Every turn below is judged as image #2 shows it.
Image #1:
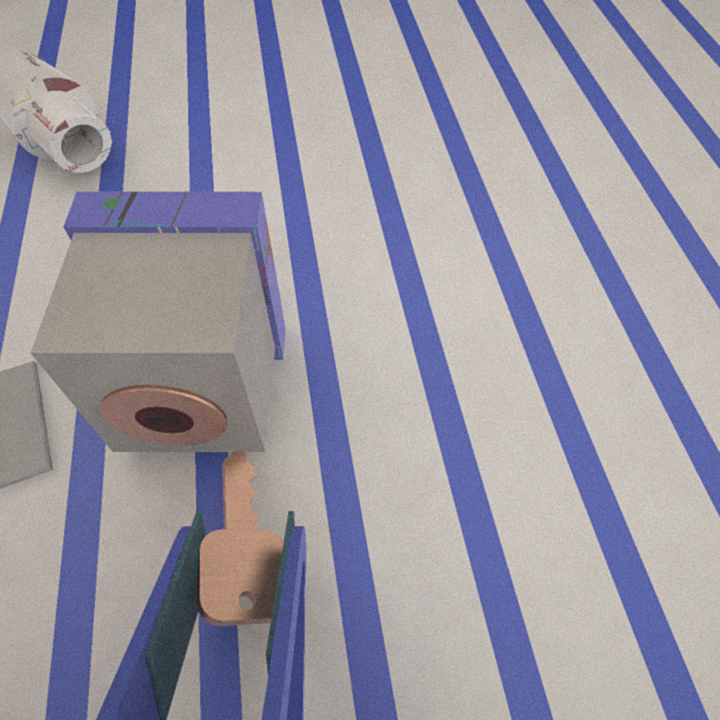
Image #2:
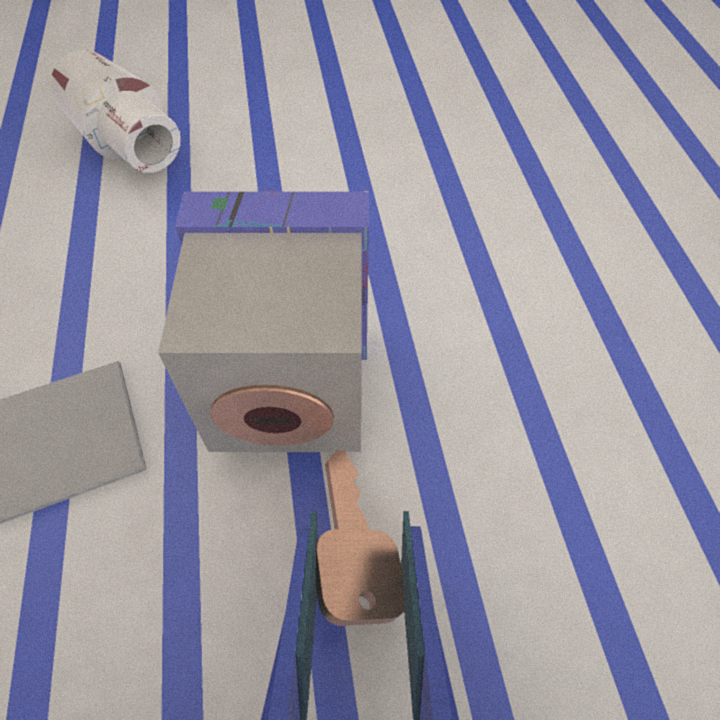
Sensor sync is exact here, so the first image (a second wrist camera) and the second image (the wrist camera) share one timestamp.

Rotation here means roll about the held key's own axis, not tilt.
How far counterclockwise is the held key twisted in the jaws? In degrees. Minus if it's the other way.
-22
